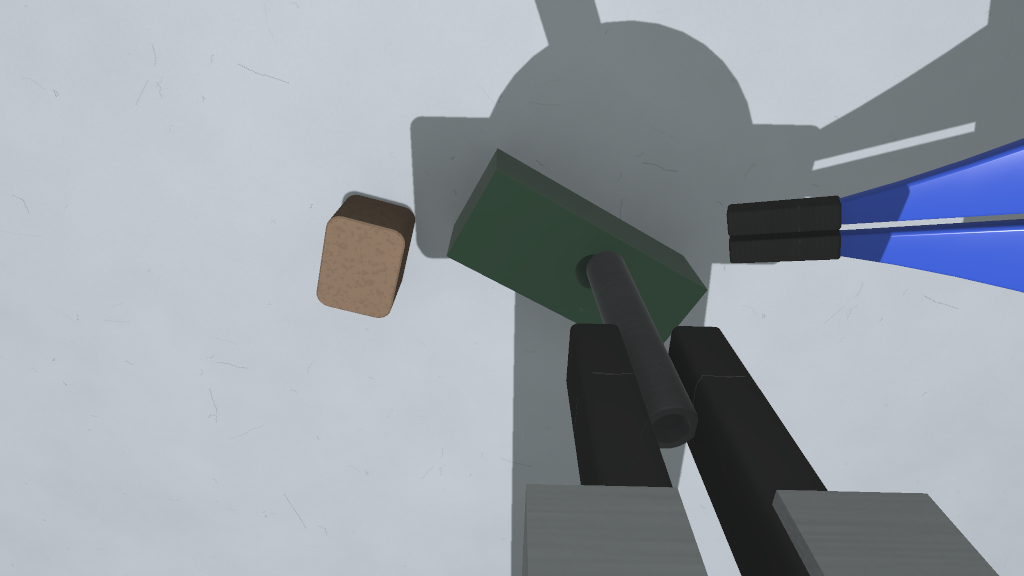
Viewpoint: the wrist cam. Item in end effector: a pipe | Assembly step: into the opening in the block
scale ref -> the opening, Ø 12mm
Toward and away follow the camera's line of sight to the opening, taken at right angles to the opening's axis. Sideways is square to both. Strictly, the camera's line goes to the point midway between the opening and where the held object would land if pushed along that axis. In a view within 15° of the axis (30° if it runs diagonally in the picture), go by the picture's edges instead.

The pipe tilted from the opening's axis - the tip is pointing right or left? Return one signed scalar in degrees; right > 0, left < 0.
-1
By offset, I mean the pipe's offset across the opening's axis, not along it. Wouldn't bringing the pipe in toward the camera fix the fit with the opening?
No
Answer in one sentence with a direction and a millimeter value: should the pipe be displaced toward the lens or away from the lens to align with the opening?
It should be displaced 4.2 mm away from the lens.
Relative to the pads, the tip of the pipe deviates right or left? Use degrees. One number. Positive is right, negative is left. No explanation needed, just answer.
-3
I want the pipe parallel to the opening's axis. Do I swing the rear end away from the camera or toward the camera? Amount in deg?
Toward, 5°
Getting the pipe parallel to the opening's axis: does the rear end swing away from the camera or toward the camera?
Toward
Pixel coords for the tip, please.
(605, 268)
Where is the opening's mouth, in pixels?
(593, 271)
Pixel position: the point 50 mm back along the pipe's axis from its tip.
(650, 378)
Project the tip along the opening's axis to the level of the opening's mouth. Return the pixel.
(601, 256)
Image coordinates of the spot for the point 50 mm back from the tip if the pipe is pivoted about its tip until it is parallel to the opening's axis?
(642, 365)
